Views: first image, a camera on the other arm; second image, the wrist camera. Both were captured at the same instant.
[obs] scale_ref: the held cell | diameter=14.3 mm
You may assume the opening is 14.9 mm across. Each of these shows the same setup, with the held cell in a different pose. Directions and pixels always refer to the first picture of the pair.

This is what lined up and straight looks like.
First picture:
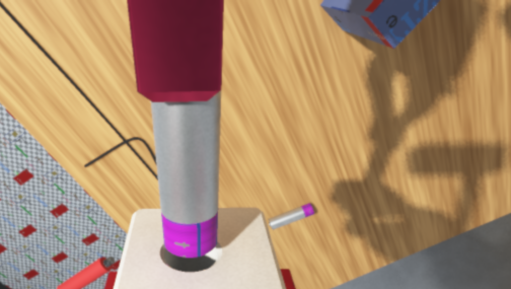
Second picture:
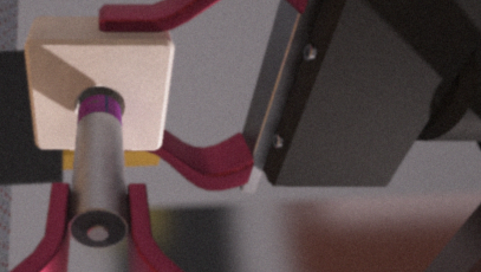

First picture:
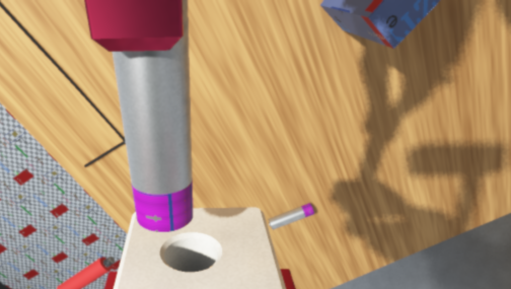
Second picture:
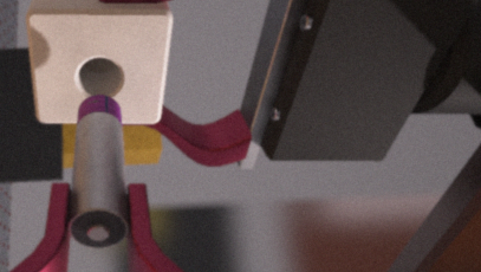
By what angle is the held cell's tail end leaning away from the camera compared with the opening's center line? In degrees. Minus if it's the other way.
0
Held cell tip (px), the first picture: (165, 216)
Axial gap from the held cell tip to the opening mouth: 11.4 mm

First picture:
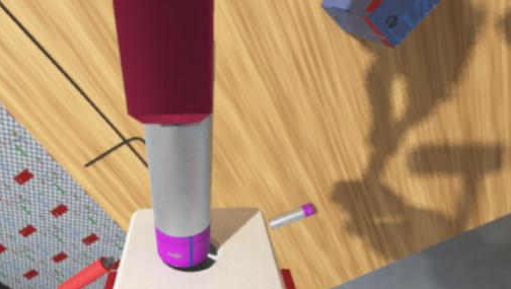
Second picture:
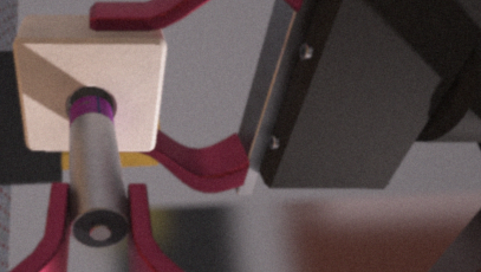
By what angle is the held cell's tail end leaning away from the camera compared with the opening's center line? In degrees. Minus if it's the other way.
-4
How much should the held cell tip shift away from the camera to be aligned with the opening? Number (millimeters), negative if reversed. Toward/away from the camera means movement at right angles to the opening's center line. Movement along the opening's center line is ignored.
-0.2
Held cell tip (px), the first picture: (183, 249)
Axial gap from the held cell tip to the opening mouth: 0.6 mm
